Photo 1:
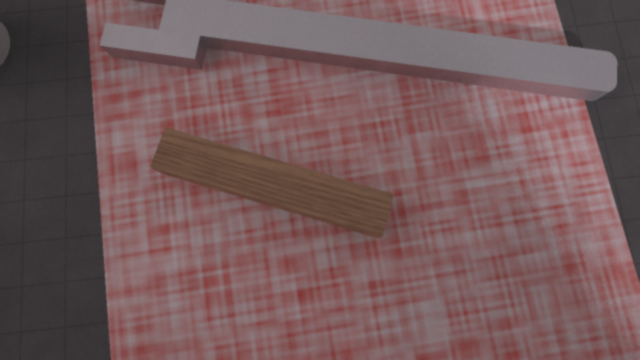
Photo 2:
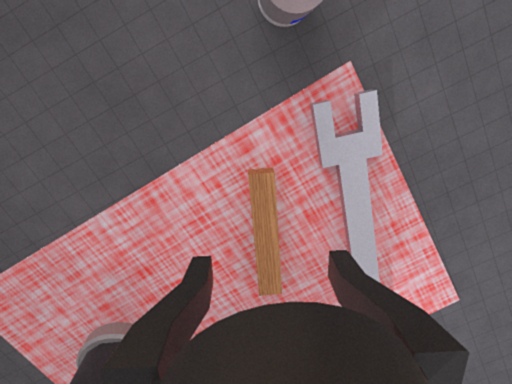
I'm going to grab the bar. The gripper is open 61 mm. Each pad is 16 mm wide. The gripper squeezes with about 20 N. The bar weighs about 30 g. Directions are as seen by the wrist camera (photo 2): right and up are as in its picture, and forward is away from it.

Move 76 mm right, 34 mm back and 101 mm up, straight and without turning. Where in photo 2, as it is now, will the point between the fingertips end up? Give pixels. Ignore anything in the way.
(452, 45)

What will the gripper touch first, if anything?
Nothing

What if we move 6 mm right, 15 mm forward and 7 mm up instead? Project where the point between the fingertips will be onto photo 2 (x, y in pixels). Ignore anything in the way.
(279, 248)

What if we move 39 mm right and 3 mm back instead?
(345, 267)

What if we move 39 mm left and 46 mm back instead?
(175, 293)

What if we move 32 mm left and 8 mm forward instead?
(211, 263)

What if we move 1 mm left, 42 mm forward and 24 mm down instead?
(266, 288)

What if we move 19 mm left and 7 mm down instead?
(234, 280)

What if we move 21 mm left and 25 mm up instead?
(231, 218)

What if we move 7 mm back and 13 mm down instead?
(271, 295)
